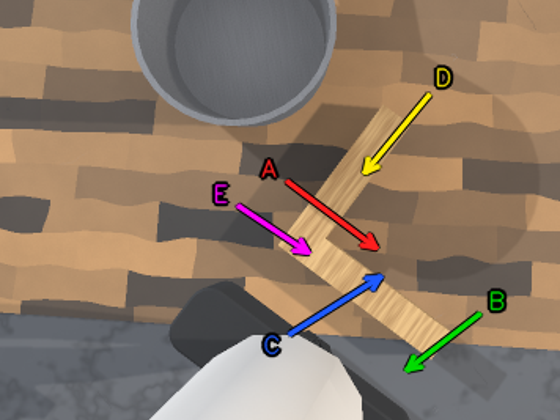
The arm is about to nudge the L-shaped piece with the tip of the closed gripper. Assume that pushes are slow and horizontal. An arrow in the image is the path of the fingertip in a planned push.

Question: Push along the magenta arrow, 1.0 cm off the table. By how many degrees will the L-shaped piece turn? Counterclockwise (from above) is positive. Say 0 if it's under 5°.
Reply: 16

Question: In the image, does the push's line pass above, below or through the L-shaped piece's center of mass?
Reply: Below it

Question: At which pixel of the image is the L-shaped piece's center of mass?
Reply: [360, 238]

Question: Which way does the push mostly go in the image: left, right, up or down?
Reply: right

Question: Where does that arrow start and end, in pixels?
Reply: From [238, 206] to [307, 252]
